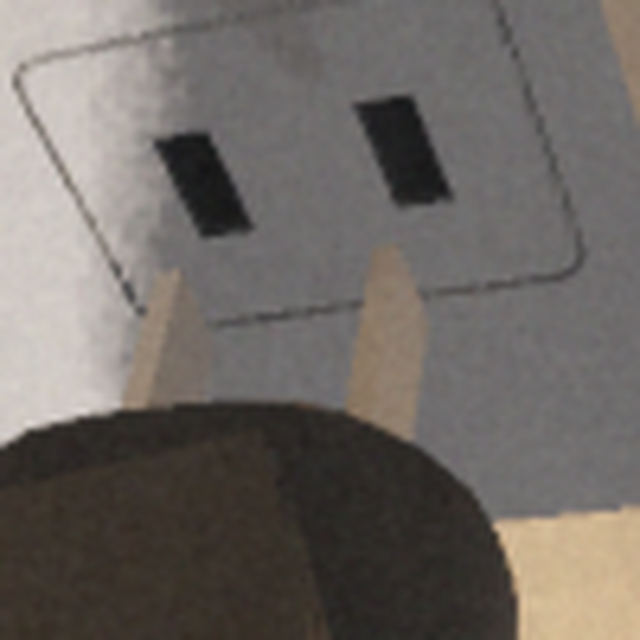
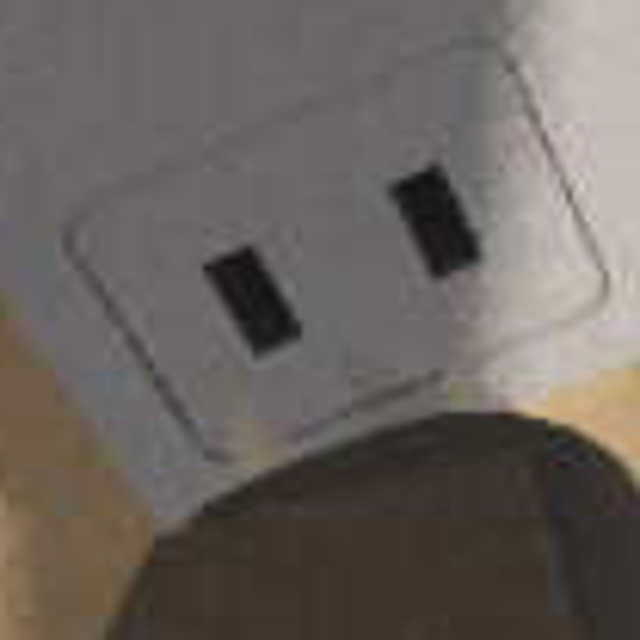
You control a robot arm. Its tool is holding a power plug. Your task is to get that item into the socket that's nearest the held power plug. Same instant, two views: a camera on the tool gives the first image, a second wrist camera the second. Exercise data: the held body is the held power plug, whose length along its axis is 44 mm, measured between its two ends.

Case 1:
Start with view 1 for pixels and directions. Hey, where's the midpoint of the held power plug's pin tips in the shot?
(293, 293)
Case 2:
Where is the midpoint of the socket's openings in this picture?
(302, 168)
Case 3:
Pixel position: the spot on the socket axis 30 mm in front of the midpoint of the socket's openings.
(221, 560)
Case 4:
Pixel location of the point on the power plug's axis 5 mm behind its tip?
(280, 357)
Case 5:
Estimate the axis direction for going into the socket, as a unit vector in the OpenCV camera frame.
[0.17, -0.81, 0.56]
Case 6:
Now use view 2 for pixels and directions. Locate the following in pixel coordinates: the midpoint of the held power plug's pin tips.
(354, 373)
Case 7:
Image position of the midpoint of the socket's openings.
(345, 262)
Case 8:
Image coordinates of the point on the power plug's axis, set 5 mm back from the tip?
(366, 426)
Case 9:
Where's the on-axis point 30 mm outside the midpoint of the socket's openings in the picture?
(421, 590)
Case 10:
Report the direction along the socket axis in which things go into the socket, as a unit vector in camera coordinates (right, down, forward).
[-0.17, -0.73, 0.66]
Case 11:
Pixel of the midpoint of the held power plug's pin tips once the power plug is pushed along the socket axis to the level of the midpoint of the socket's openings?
(330, 267)
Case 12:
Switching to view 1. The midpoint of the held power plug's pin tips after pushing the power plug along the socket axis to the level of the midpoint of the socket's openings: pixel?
(318, 166)
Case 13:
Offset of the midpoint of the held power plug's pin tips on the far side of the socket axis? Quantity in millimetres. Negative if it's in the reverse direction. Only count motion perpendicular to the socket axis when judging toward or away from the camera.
-0.4
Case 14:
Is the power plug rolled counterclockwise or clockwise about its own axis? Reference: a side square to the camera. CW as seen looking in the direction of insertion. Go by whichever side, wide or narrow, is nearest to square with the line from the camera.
Counterclockwise
